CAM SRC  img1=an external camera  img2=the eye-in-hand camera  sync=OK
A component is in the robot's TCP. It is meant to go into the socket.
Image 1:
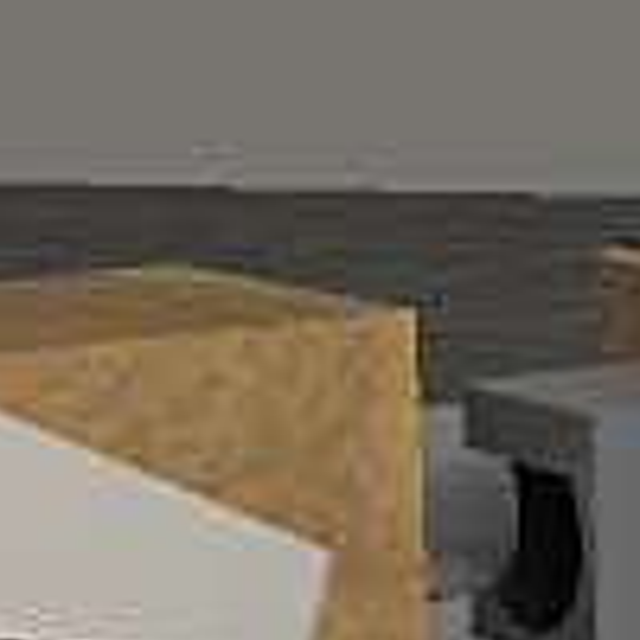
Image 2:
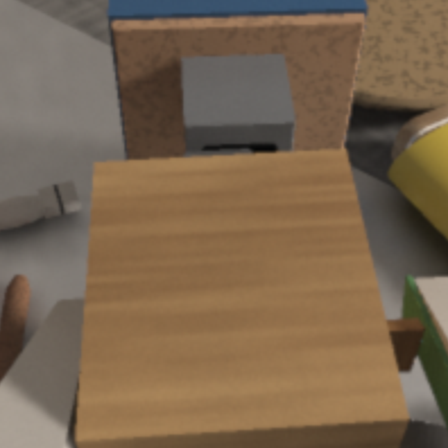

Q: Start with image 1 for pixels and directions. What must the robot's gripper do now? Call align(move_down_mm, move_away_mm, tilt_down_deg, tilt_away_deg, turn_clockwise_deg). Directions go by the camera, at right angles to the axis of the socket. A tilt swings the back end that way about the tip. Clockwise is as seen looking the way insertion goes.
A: align(3.2, -4.4, 0, 0, 1)
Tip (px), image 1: (473, 499)
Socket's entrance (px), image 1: (529, 529)
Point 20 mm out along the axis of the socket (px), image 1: (330, 554)
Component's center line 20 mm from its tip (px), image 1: (274, 524)
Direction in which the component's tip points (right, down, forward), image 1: [0.85, -0.08, 0.52]
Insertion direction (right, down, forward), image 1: [0.85, -0.08, 0.52]
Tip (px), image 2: (217, 165)
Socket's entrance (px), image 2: (239, 162)
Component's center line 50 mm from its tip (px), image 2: (233, 371)
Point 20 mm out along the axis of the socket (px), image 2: (246, 232)
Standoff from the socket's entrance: 0.28 cm
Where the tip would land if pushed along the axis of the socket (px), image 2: (216, 156)
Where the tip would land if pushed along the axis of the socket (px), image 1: (501, 496)

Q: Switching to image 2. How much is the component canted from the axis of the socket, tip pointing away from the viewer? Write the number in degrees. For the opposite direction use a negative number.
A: 0
